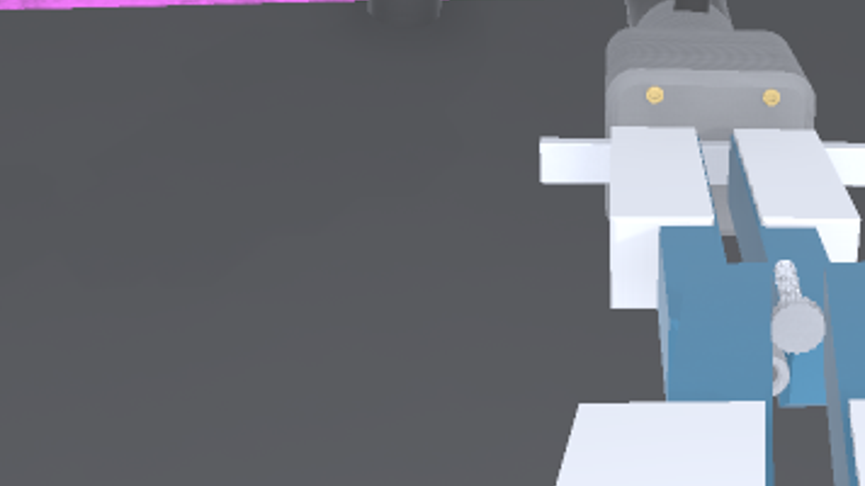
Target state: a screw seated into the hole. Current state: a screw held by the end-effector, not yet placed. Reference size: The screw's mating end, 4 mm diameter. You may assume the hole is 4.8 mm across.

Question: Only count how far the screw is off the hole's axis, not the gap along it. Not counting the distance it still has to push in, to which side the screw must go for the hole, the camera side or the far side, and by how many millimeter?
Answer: To the far side, 21.5 mm.
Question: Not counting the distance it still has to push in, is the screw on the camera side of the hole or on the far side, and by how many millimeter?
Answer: On the camera side, 21.5 mm.
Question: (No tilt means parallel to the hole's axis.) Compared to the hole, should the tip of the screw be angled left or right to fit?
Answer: Left.
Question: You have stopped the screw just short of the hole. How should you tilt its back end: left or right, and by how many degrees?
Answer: Right, 2°
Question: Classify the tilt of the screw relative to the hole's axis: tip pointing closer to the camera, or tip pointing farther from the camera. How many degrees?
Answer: 2 deg farther
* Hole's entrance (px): [765, 376]
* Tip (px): [784, 268]
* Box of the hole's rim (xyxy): [753, 366, 778, 387]
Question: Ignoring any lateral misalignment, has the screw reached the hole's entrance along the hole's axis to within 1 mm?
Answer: Yes
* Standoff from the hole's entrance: 0.2 mm
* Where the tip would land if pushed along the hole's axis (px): [784, 268]
